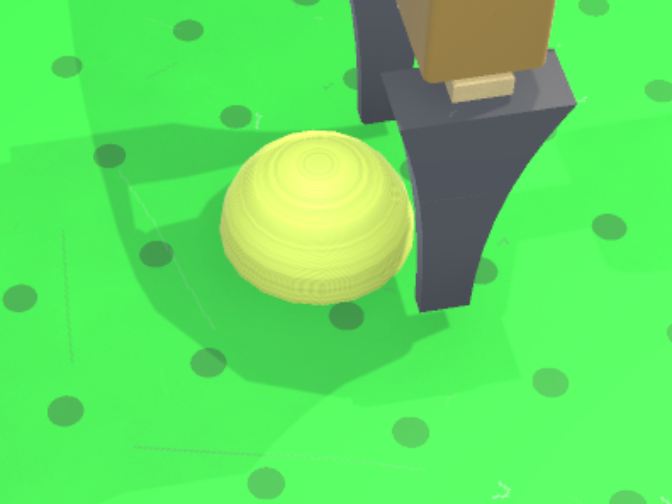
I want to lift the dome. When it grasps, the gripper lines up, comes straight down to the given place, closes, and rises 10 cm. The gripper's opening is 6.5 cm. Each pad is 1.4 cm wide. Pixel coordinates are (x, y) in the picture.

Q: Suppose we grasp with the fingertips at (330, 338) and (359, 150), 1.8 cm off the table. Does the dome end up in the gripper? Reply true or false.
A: false
